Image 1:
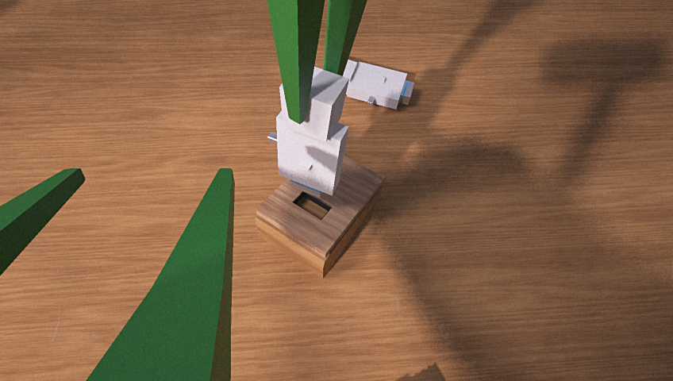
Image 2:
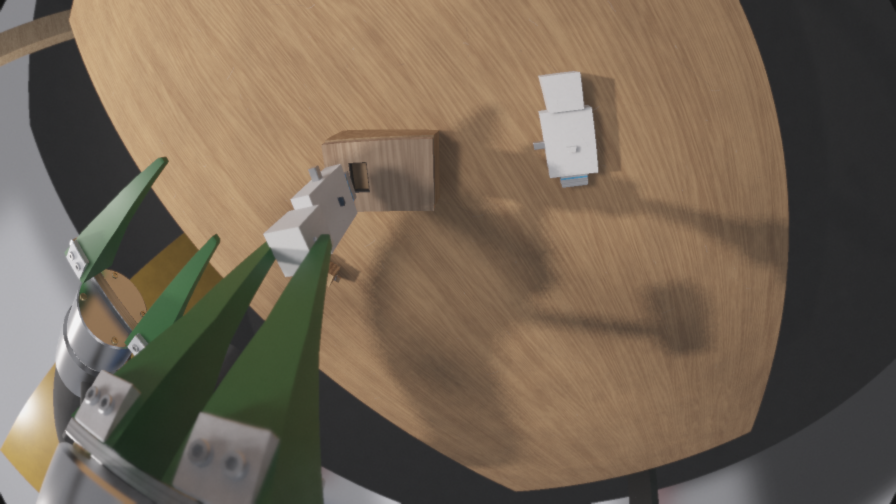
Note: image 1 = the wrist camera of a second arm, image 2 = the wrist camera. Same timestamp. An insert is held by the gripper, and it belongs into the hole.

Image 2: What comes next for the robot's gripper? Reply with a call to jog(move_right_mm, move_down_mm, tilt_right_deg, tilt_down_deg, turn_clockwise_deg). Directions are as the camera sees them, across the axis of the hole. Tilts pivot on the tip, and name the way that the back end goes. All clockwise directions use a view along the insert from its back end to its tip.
jog(3.0, 2.2, 4, 0, 11)
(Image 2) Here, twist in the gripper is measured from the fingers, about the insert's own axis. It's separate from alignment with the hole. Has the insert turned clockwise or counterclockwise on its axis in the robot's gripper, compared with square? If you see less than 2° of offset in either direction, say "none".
counterclockwise
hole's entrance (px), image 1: [312, 204]
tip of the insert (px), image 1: [308, 187]
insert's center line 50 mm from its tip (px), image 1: [313, 114]
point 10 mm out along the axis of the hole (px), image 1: [314, 193]
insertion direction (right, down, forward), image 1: [-0.14, 0.63, 0.77]
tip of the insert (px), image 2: [346, 185]
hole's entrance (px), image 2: [359, 177]
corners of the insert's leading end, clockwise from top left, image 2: [336, 174], [348, 171], [356, 196], [344, 198]
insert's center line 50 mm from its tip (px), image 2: [307, 232]
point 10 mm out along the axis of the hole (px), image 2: [354, 184]
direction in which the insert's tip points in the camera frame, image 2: [0.07, -0.57, 0.82]
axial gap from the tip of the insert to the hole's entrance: 16.3 mm
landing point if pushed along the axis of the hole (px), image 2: [354, 174]
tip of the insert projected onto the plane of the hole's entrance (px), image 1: [306, 206]
